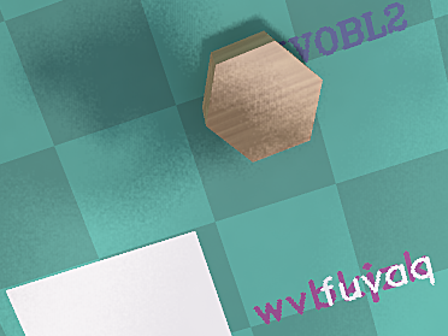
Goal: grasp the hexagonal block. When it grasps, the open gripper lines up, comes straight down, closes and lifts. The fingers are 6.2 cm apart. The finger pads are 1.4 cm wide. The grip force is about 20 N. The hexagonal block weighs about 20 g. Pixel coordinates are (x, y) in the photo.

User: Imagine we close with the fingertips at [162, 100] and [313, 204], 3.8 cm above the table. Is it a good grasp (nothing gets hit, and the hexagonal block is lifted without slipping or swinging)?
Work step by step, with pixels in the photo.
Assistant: Way in: clear.
Between the pads: nothing. They close 0.6 cm short of it.
Answer: No.
